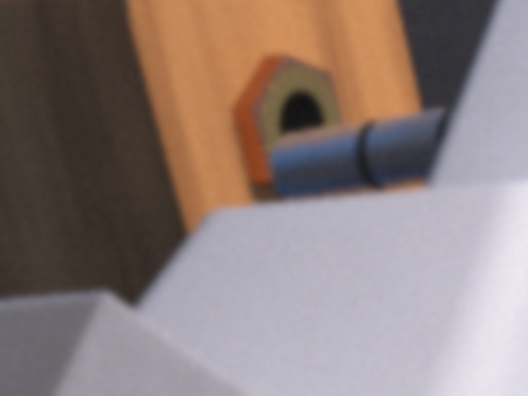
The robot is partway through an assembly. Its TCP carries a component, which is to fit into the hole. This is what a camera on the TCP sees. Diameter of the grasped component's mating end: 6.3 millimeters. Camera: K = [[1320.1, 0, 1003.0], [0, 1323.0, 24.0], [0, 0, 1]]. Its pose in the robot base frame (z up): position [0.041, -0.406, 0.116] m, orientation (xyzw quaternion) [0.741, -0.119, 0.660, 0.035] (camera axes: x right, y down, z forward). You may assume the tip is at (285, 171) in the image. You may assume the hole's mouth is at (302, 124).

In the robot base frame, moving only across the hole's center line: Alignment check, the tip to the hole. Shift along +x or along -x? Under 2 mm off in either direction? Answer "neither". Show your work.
Move toward the bottom of the picture ≈ -4.2 mm, along [-0.25, -0.97, 0.00]
Move to the far side ≈ 12.2 mm, along [0.97, -0.25, 0.00]
x: -4.2 × -0.25 + 12.2 × 0.97 = 12.9 mm
Answer: +x

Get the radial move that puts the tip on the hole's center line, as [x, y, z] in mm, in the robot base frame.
[12.8, 1.1, 0.0]

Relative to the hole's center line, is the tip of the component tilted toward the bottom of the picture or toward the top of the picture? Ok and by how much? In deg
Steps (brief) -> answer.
Tip at (285, 171)
10 mm back along its center line: (389, 154)
If it were straight, that would be at (390, 161)
The difference has a component of 7.1 px toward the top of the picture
At about 11.44 px/mm, that's 7.1 / 11.44 = 0.6 mm
Its rear end leans asin(0.6 / 10) = 3° that way, so its tip points toward the bottom of the picture
Answer: 3° down

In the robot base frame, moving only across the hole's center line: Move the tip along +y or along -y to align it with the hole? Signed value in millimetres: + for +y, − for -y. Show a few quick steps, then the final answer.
Move toward the bottom of the picture ≈ -4.2 mm, along [-0.25, -0.97, 0.00]
Move to the far side ≈ 12.2 mm, along [0.97, -0.25, 0.00]
y: -4.2 × -0.97 + 12.2 × -0.25 = 1.0 mm
Answer: 1.0

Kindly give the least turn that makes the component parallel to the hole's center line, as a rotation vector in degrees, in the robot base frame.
[4, 0, 0]

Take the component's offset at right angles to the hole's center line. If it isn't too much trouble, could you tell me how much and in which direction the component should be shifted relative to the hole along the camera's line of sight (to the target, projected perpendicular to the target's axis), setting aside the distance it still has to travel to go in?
12.2 mm away from the camera

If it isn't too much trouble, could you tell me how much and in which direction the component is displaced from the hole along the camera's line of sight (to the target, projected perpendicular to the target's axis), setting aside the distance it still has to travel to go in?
12.2 mm toward the camera

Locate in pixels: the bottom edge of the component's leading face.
(289, 196)

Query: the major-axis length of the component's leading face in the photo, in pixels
50

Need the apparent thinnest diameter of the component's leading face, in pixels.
34

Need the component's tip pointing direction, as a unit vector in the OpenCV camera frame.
[-0.98, 0.17, 0.13]

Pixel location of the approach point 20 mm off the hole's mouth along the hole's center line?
(492, 104)

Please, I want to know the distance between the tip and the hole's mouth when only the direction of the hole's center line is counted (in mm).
6.8

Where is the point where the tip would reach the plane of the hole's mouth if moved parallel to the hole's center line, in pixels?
(216, 178)
